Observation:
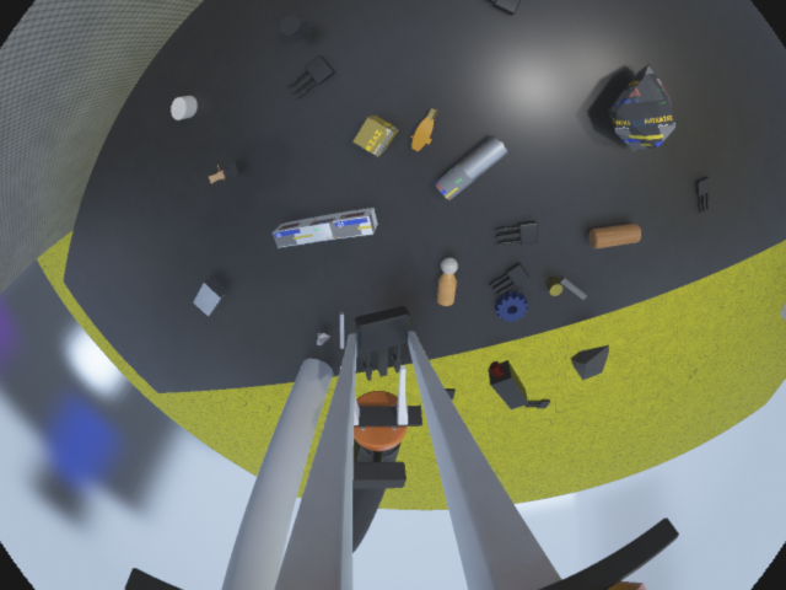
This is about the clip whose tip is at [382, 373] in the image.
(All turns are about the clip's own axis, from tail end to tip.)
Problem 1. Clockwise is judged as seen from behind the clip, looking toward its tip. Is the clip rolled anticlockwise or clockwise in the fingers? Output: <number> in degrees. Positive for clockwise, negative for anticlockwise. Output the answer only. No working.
-16
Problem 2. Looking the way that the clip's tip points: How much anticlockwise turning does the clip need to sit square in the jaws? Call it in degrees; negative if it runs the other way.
-16
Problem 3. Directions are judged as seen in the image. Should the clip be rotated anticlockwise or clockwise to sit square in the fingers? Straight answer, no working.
Clockwise
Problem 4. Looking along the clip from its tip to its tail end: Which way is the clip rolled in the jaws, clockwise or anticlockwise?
Clockwise
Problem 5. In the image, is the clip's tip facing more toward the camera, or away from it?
Away
